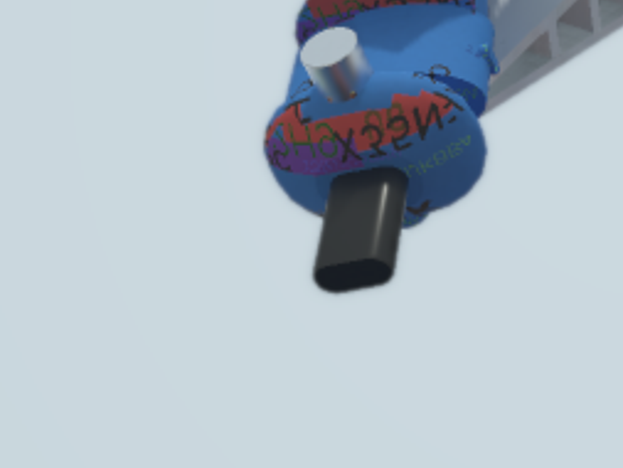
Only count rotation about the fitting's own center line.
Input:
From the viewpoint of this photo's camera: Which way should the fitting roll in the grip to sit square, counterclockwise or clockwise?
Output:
Clockwise

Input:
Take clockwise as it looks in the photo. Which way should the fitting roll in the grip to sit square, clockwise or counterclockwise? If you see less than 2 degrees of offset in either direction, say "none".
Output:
Clockwise
